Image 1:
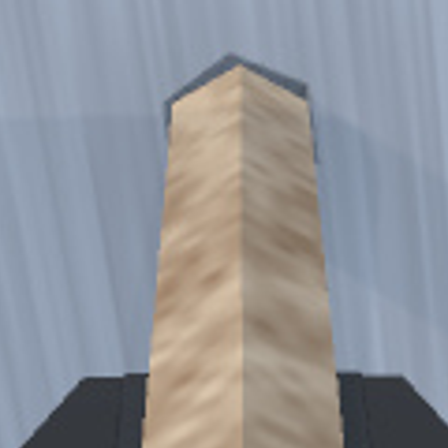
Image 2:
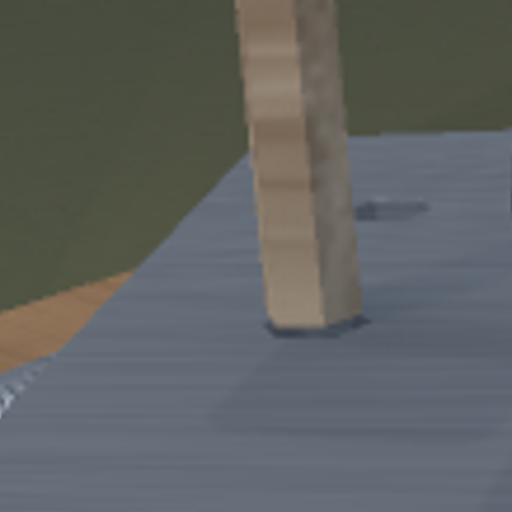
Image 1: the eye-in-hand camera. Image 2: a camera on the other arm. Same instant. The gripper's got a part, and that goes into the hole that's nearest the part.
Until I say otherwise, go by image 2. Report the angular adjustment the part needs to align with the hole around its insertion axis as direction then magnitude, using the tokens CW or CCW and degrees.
CCW 7

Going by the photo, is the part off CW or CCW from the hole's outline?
It's off 7° CW.

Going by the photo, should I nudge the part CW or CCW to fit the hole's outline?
Nudge it 7° CCW.
